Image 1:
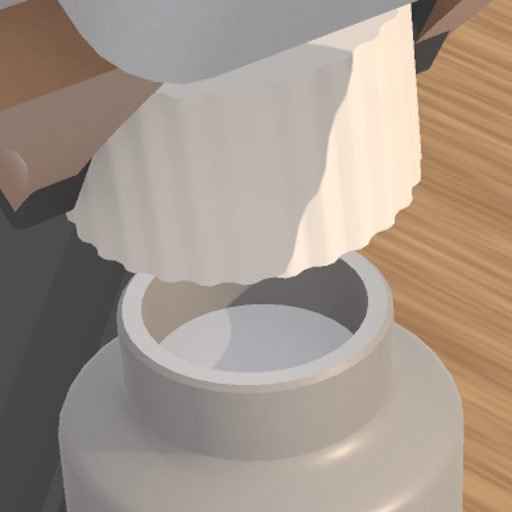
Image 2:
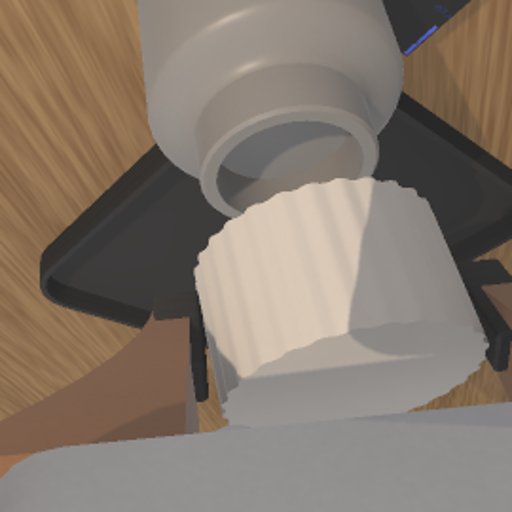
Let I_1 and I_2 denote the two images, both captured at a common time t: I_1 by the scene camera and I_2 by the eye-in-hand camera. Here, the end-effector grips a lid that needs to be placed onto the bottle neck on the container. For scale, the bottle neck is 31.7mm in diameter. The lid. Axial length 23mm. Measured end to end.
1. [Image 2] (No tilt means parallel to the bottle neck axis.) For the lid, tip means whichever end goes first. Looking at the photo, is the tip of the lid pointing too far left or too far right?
It's pointing too far left.
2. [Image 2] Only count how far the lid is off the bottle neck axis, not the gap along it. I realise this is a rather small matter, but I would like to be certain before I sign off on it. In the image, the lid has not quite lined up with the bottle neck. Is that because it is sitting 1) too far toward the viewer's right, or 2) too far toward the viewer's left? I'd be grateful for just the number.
1
